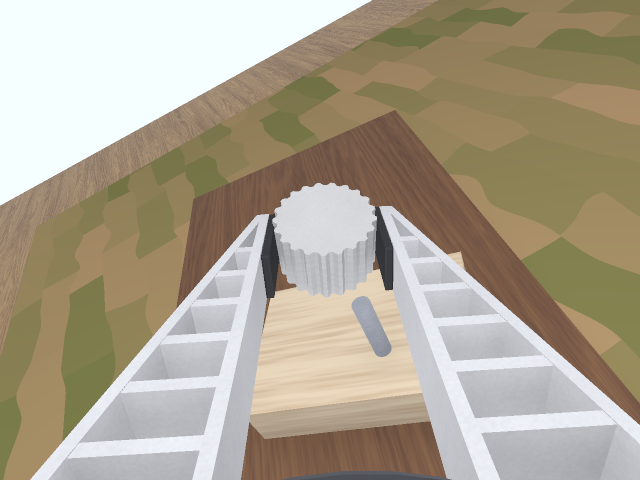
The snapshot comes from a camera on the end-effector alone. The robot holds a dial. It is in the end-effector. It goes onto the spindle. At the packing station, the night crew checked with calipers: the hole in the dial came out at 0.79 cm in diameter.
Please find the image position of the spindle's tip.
(360,303)
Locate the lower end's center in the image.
(327,258)
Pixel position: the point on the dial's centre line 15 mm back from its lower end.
(325,229)
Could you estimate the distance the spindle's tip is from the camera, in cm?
17.8 cm
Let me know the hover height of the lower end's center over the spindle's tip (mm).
25.8
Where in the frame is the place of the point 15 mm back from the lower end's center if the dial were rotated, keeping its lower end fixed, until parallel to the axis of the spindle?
(311,227)
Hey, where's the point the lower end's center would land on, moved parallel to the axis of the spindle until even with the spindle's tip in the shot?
(351,305)
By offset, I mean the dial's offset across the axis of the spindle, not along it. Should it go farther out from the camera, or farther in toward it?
Farther in toward the camera, 1.3 mm.
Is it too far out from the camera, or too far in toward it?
Too far out from the camera, 1.3 mm.
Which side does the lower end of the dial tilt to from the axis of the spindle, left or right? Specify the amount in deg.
15.0° left
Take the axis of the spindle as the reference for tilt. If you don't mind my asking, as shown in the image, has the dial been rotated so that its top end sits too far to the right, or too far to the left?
Its top end sits 15.0° too far to the right.
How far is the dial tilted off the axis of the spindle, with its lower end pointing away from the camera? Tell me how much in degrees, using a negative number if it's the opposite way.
14.0
